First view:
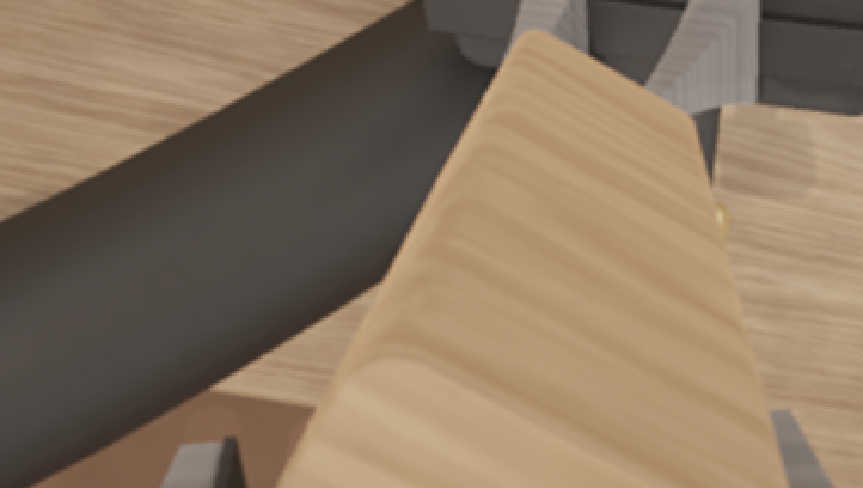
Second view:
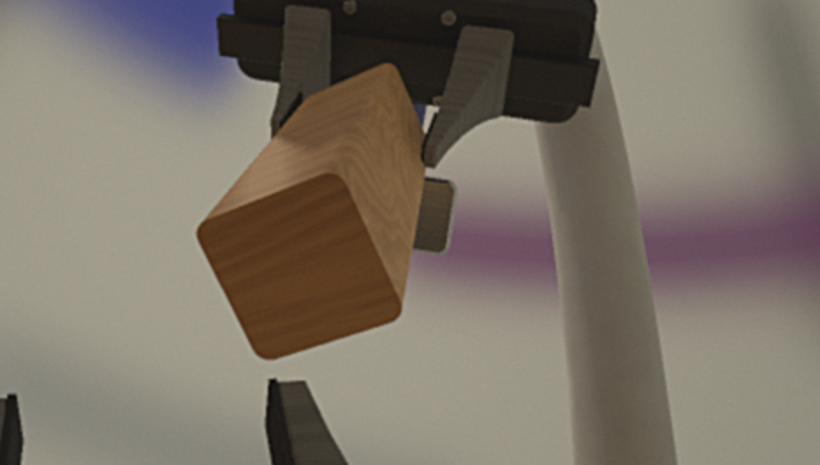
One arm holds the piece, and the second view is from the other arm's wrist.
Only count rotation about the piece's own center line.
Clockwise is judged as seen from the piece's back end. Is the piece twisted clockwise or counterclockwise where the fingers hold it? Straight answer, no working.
Clockwise
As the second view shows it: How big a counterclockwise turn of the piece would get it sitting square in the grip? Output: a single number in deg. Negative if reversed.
-30
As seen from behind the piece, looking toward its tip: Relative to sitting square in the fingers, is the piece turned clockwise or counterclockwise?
Clockwise
